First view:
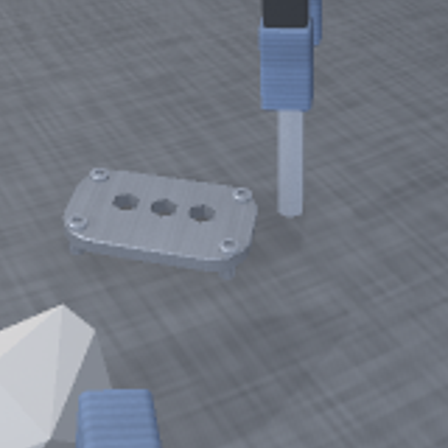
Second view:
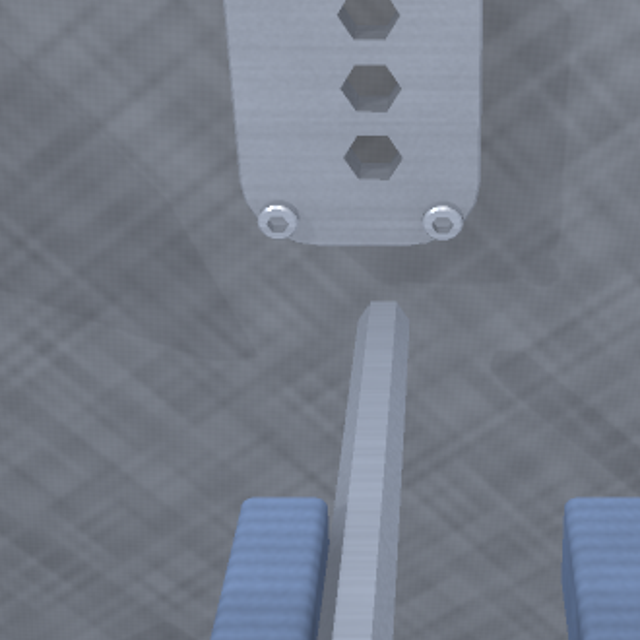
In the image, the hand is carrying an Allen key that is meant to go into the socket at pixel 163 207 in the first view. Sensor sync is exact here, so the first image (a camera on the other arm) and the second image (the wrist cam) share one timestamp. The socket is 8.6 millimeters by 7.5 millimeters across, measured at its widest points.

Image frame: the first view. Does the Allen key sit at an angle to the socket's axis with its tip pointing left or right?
Right
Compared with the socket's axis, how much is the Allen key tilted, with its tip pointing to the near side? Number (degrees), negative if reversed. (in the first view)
1.1
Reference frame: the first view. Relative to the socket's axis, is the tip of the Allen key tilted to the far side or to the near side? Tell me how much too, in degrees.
Near side, 1.1 degrees
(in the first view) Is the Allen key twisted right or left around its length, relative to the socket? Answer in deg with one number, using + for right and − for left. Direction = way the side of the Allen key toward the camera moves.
0.0
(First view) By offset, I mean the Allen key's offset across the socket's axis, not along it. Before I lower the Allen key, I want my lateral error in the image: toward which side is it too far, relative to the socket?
The right.
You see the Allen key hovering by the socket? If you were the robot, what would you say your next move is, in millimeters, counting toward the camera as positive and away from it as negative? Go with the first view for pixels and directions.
-2.6 mm
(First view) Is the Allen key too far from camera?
No
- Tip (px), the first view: (290, 210)
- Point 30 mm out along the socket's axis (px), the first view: (167, 122)
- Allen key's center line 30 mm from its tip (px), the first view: (291, 121)
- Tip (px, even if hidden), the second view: (384, 319)
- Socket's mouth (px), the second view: (370, 88)
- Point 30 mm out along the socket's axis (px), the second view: (351, 218)
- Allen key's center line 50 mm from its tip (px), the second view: (357, 606)
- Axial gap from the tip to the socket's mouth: 4.4 mm
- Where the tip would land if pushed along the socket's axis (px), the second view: (385, 299)
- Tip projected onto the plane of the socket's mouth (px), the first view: (289, 222)
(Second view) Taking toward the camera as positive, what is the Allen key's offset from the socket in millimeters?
-36.4 mm
